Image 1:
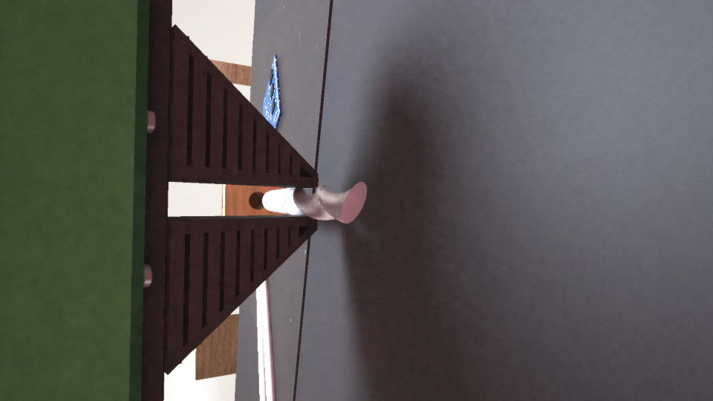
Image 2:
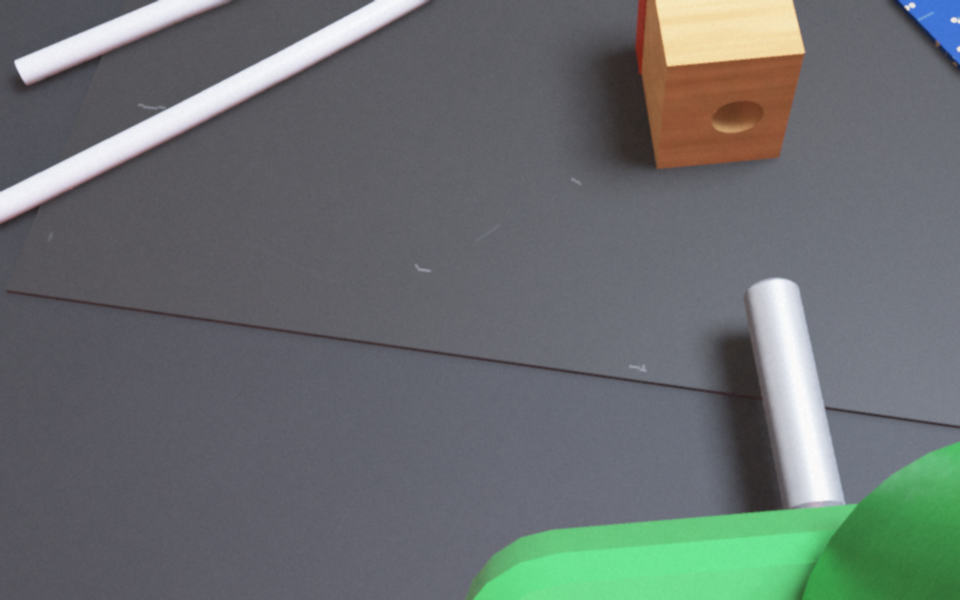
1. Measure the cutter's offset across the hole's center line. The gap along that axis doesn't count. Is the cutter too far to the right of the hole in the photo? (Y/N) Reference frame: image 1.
Y
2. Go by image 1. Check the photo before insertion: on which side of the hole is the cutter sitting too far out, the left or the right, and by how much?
The right, 2 mm
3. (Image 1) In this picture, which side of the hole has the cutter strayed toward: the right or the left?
It has strayed toward the right.
